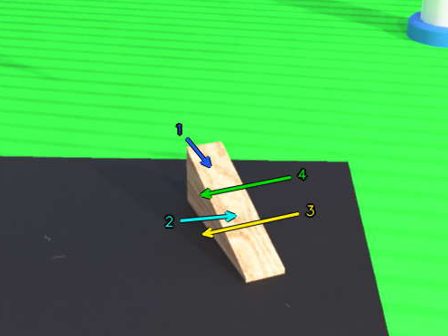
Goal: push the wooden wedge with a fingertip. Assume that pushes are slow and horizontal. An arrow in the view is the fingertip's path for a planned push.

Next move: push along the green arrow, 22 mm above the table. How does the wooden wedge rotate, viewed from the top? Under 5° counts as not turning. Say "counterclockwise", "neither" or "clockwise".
counterclockwise
